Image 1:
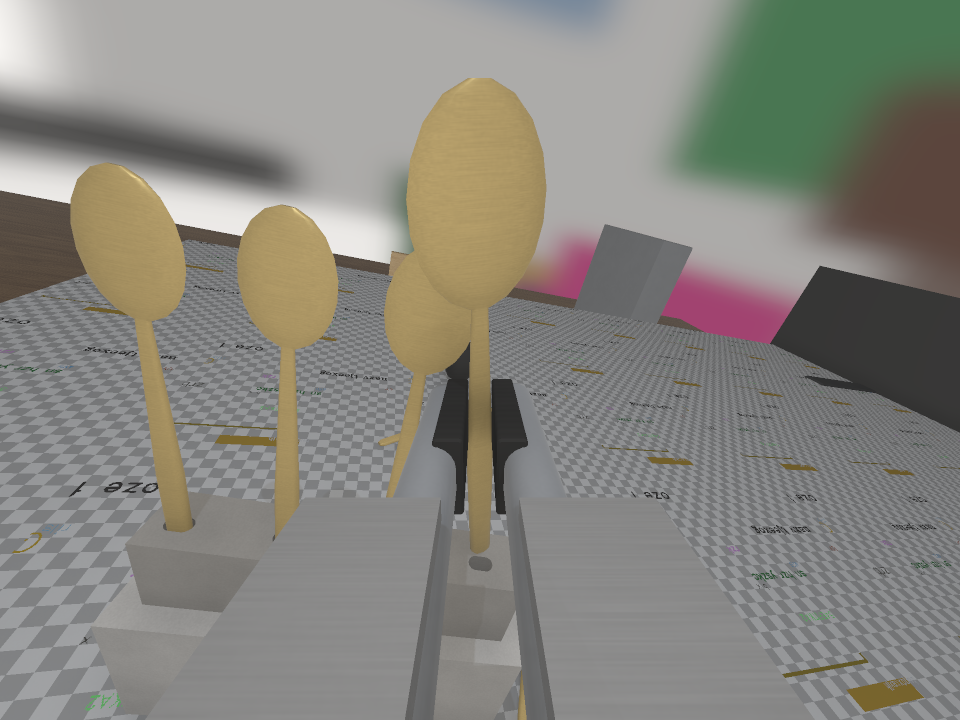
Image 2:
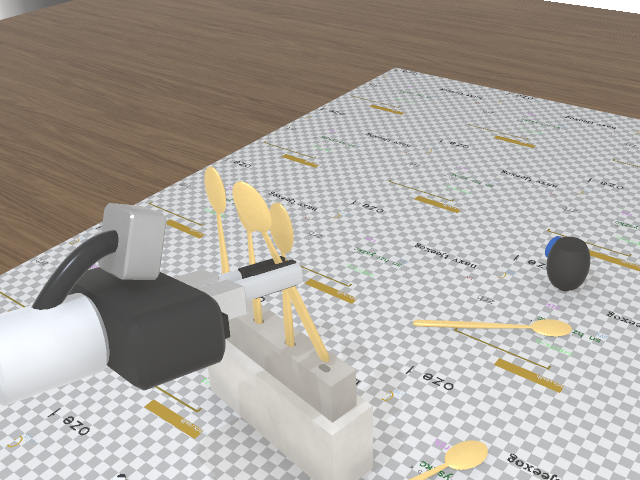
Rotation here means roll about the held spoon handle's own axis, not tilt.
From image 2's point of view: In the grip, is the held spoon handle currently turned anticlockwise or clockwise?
anticlockwise

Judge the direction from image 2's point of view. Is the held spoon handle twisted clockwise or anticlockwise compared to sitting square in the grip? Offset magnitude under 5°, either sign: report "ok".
anticlockwise

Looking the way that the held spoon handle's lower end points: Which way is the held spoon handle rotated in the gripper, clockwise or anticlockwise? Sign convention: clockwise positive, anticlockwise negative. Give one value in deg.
-18

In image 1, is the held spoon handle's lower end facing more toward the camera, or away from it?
away
